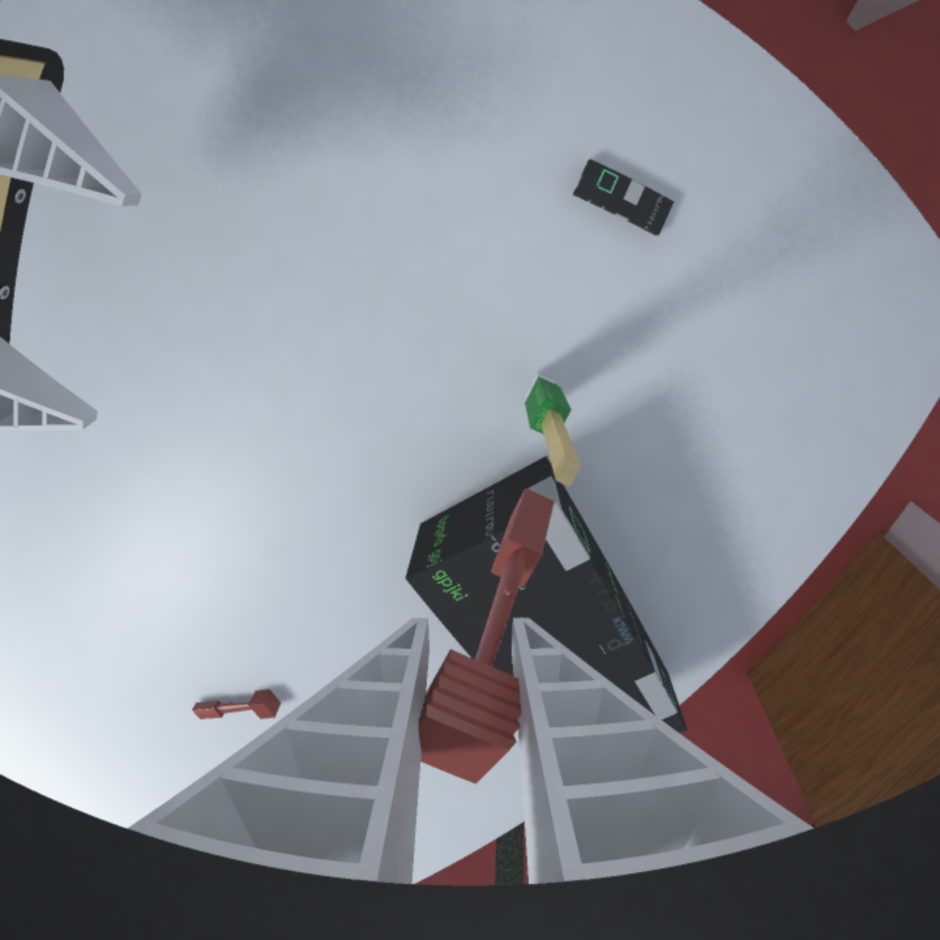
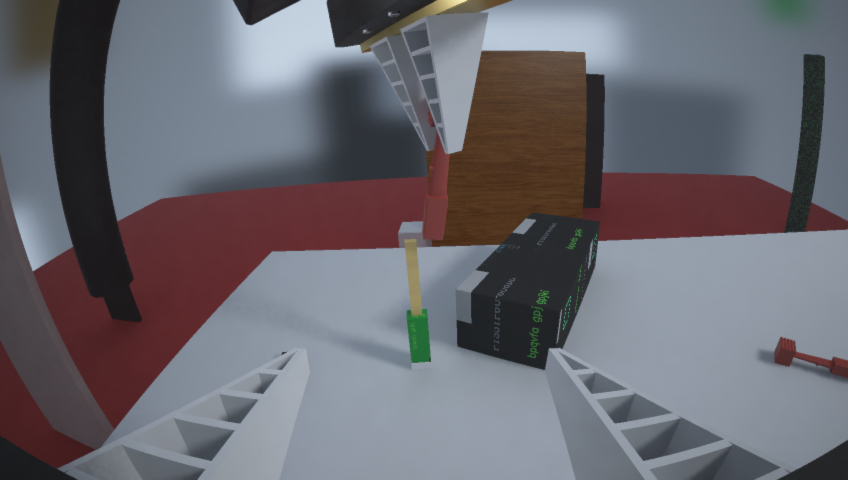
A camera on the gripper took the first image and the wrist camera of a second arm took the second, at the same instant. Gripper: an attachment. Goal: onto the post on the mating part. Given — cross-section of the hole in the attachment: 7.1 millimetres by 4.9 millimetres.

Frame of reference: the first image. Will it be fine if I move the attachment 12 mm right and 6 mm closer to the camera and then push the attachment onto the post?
Not yet. Swing the attachment's back end 13° right, pivoting on its leading end. Turn it 3° clockwise, as seen from its back end. Then make that move, and slide it straight on.

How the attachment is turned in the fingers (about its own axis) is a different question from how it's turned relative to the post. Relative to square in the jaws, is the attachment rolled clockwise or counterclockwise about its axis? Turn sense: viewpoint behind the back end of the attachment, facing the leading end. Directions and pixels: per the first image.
Clockwise

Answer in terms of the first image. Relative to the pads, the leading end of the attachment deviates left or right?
Right

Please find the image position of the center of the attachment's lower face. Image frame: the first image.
[532, 509]

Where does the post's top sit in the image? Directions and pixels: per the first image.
[568, 473]

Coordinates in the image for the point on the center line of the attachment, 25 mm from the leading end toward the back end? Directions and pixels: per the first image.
[515, 564]

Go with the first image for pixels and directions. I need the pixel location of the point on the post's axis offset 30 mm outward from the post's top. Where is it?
[585, 528]

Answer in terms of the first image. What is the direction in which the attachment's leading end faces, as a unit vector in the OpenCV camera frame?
[0.25, -0.44, 0.86]

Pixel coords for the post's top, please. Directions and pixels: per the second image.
[410, 240]

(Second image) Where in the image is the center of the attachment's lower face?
[432, 235]

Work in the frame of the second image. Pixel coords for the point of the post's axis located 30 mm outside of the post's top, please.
[406, 188]

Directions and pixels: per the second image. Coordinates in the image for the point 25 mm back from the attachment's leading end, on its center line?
[437, 194]

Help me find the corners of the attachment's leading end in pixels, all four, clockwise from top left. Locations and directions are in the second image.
[421, 231], [441, 232], [443, 240], [423, 239]

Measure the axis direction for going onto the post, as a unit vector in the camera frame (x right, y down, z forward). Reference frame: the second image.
[0.06, 0.93, 0.37]

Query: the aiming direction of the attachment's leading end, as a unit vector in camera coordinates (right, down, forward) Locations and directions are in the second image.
[-0.09, 0.85, 0.51]

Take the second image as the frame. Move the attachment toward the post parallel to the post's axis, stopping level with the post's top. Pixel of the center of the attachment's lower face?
[432, 242]

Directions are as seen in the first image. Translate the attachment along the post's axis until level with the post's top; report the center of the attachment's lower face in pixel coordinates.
[531, 503]

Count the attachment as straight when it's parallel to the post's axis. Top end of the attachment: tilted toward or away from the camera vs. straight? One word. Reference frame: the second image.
toward

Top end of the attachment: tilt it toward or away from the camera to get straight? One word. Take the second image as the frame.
away
